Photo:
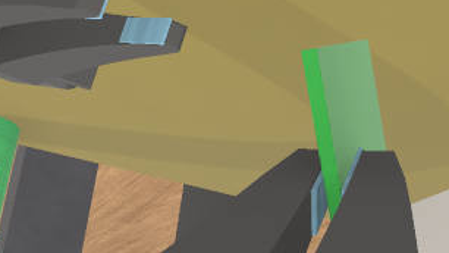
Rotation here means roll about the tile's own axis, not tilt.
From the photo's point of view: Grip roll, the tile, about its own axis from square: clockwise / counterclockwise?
Counterclockwise
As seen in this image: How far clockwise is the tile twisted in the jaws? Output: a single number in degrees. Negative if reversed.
-10
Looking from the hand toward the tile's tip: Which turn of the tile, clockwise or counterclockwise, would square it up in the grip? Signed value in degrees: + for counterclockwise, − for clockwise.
-10
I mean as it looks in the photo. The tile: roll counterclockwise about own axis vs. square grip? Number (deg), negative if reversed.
10
